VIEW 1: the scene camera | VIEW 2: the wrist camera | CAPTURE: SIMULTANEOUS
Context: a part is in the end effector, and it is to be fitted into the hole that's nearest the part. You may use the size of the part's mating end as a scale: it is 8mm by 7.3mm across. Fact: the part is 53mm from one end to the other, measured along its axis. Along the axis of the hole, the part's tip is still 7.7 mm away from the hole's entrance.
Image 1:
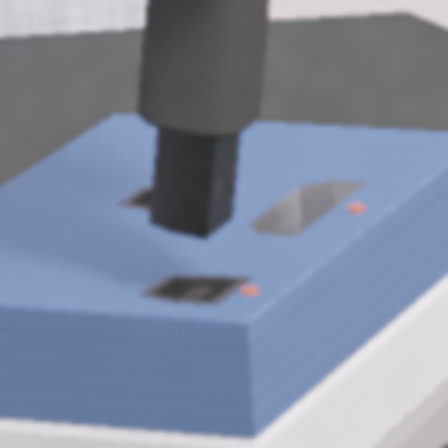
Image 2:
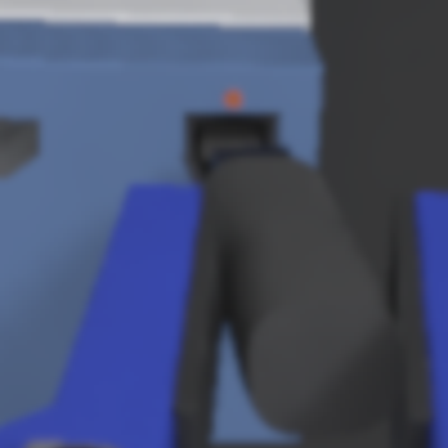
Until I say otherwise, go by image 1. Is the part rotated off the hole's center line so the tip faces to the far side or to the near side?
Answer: Far side
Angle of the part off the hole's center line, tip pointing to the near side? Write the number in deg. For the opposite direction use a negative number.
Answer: -4
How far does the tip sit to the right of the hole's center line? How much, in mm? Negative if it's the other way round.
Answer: 0.0
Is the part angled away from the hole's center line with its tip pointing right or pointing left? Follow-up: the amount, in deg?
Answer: 8° left
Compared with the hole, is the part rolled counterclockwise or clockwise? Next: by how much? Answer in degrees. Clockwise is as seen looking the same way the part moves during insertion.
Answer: 2° counterclockwise
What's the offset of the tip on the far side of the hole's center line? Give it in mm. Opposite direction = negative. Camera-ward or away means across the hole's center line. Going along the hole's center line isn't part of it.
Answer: -1.4
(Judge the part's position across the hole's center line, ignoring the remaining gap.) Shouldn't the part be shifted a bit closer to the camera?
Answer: No
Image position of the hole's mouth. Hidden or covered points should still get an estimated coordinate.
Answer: (193, 288)
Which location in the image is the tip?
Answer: (189, 224)
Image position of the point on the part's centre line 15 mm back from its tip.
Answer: (200, 91)
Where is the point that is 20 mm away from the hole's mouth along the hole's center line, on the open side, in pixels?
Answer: (182, 110)
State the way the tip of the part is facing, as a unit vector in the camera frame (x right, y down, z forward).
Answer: [-0.10, 0.88, 0.46]
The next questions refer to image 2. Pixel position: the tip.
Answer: (250, 178)
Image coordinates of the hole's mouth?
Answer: (230, 152)
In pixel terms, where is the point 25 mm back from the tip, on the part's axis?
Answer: (279, 254)
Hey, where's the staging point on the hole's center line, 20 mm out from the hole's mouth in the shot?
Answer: (249, 235)
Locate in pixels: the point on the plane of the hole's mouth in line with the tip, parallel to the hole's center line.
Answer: (242, 148)
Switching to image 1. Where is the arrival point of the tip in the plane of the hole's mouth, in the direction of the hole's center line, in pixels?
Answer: (193, 292)
